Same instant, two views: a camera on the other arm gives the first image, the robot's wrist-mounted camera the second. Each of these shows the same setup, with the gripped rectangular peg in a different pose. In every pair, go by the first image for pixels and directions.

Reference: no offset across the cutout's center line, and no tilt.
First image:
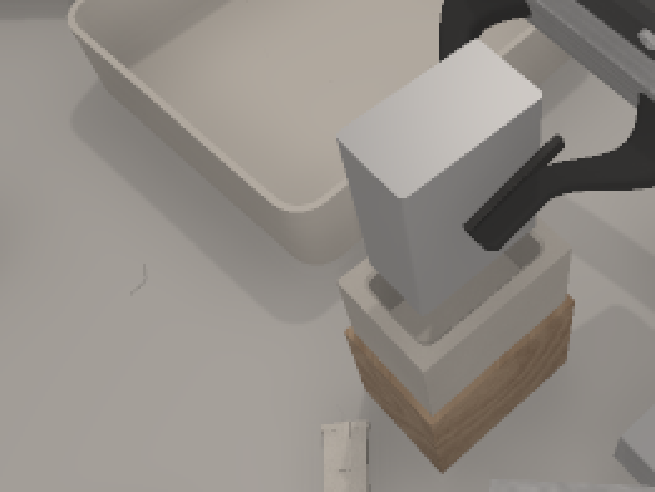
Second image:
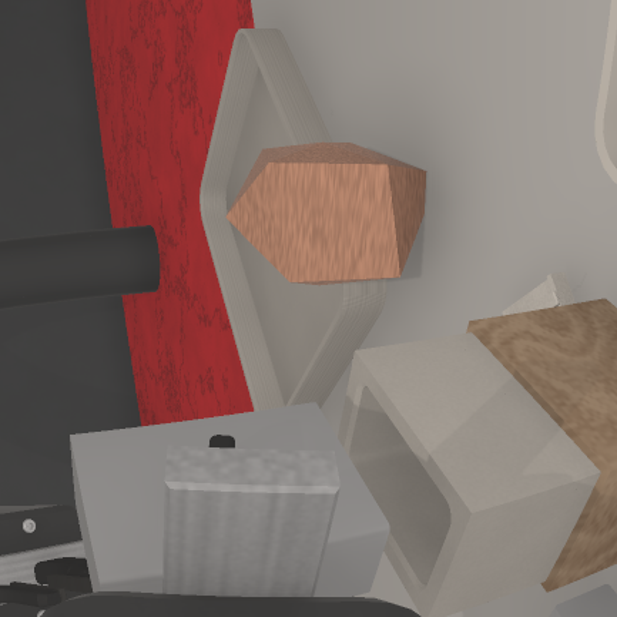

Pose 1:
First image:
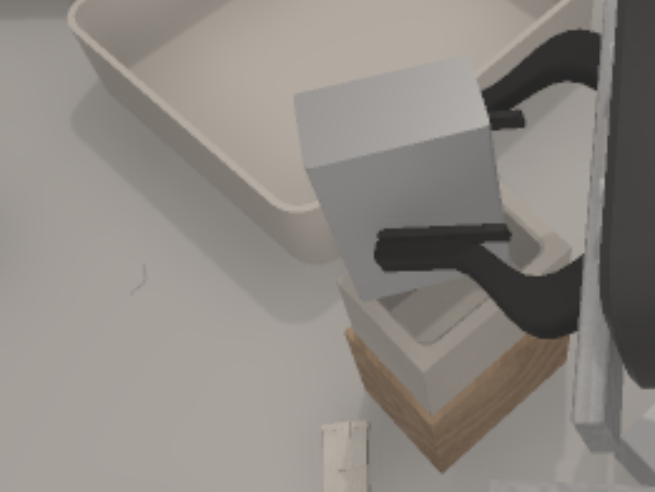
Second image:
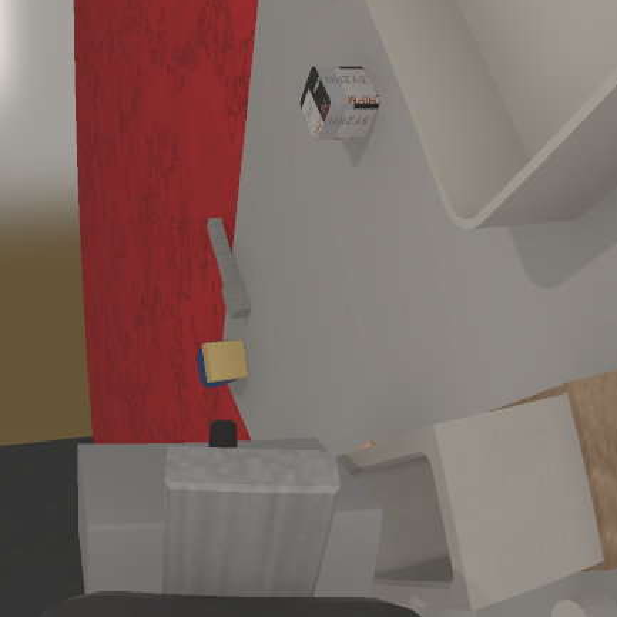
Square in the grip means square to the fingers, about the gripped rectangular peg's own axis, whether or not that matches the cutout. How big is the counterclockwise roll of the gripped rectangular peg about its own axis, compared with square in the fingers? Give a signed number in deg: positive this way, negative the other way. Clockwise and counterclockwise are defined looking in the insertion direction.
+21

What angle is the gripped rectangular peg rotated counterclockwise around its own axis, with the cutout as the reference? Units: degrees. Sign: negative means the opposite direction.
-29
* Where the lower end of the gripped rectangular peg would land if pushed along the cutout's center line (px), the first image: (431, 265)

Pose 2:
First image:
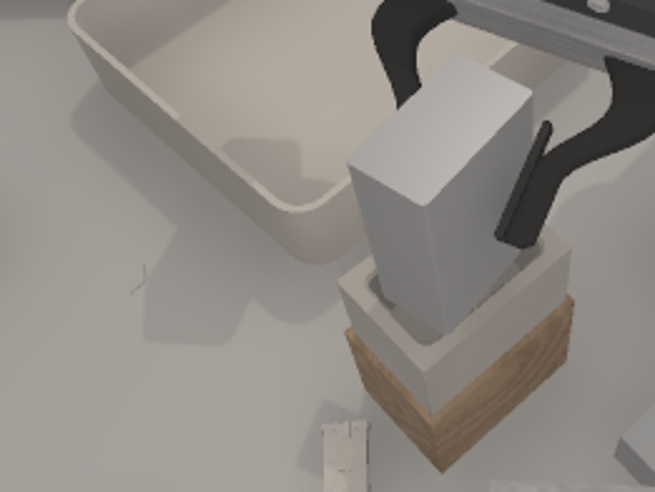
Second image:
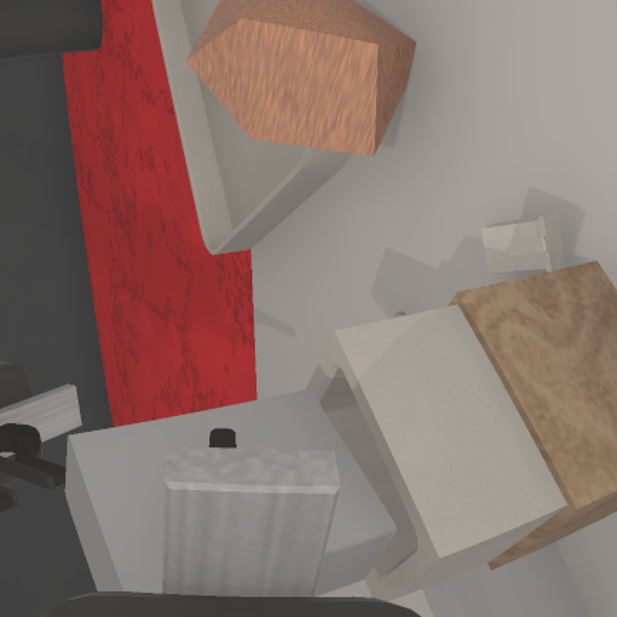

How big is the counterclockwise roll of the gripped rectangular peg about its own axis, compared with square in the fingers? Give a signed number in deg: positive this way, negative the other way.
-11

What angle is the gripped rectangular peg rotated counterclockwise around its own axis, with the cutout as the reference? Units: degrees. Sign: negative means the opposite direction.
+11

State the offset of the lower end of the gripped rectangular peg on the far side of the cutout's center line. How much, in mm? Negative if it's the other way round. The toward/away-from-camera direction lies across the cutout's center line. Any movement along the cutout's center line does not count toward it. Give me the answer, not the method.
-1.9
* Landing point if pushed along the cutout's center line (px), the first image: (462, 270)
